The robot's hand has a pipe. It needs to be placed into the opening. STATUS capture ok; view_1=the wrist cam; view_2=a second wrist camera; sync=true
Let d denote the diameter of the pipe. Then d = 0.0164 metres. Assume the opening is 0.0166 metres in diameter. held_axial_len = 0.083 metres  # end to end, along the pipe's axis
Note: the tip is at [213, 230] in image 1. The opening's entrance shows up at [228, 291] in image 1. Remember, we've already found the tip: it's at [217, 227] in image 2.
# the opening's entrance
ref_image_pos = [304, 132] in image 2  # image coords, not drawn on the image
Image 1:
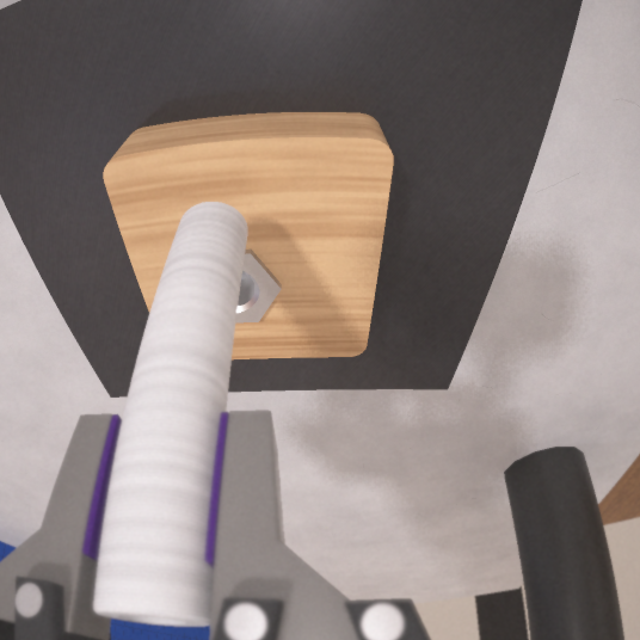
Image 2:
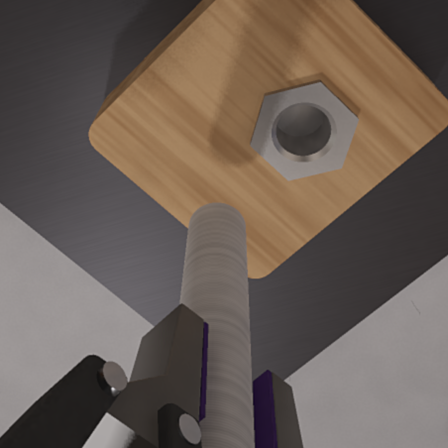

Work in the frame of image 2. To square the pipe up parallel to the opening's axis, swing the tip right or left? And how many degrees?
0 deg
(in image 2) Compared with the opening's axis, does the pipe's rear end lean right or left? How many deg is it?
0 deg
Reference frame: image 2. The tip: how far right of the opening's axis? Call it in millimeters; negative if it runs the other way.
-27.4
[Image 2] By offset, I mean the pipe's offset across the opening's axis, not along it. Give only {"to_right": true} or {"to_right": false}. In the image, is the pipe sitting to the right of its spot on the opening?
{"to_right": false}
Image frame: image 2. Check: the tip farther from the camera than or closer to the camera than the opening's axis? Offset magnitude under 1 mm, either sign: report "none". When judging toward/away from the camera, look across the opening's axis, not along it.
farther
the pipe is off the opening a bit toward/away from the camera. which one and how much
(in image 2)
away, 20.0 mm
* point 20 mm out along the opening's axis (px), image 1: [221, 337]
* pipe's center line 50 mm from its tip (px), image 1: [176, 407]
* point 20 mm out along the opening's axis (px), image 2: [311, 163]
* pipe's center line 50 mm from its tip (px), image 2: [212, 357]
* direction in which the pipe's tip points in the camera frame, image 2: [0.03, -0.31, 0.95]
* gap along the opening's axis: 16.5 mm
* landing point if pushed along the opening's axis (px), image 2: [218, 198]
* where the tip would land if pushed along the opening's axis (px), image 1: [222, 197]
